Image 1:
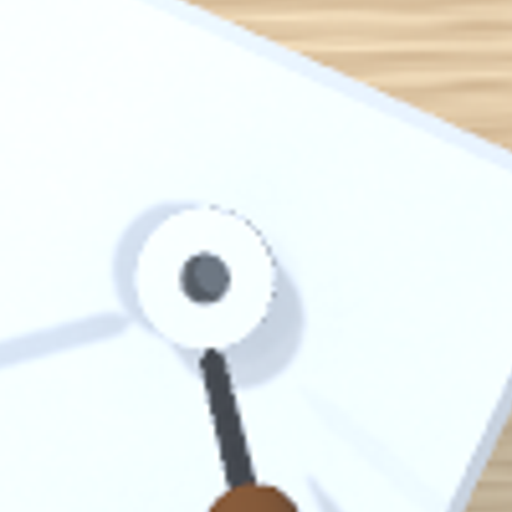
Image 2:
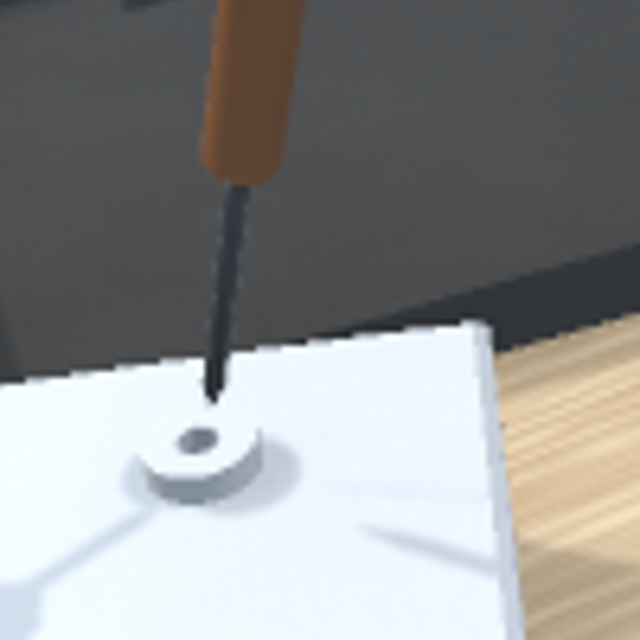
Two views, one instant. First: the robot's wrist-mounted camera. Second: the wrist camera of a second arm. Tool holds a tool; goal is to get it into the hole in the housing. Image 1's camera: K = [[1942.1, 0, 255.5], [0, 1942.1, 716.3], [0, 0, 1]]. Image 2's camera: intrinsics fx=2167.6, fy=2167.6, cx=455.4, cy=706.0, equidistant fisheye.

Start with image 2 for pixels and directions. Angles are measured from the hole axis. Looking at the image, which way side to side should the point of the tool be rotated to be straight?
Right
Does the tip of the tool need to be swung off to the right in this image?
Yes.
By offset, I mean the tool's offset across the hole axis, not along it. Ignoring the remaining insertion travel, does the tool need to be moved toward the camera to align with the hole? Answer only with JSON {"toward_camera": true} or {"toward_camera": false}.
{"toward_camera": false}
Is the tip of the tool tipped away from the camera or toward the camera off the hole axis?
Away
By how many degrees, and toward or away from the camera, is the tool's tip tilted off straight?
16 degrees, away from the camera.
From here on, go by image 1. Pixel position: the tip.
(209, 348)
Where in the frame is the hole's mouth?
(204, 279)
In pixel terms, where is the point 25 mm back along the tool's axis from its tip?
(242, 485)
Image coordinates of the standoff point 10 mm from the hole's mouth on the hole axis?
(197, 283)
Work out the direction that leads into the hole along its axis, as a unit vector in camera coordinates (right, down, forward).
[0.03, -0.25, 0.97]
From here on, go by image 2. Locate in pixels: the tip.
(211, 406)
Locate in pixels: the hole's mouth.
(197, 439)
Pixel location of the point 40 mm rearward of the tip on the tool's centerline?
(251, 78)
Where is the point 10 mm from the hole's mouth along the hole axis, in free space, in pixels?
(177, 355)
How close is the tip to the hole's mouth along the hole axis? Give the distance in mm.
7.0 mm
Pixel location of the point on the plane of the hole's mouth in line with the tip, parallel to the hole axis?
(225, 465)
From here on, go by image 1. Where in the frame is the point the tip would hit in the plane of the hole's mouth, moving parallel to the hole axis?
(213, 343)
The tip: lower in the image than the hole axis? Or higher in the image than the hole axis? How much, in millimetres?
Lower, 5.2 mm
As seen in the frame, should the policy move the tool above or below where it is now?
Above
